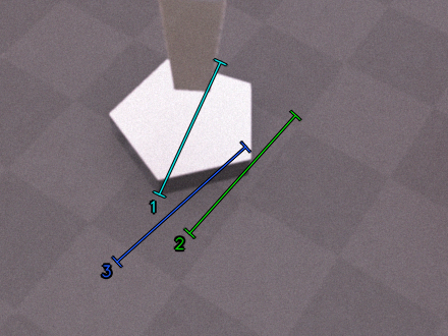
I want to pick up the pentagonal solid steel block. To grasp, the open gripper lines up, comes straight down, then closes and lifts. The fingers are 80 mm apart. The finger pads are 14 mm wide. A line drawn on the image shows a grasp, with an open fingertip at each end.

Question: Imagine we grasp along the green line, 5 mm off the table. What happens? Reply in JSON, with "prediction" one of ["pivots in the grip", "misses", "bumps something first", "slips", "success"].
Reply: {"prediction": "slips"}
